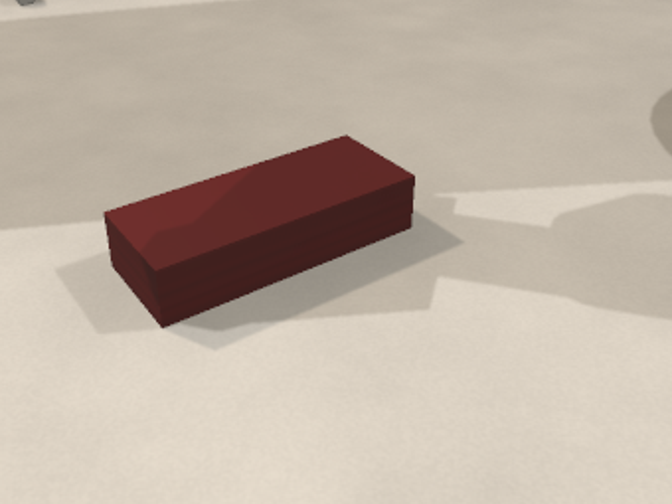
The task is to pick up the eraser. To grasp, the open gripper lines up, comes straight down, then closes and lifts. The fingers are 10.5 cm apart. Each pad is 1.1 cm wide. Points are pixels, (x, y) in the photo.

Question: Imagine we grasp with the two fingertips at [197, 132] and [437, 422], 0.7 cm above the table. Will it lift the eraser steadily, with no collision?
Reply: Yes.
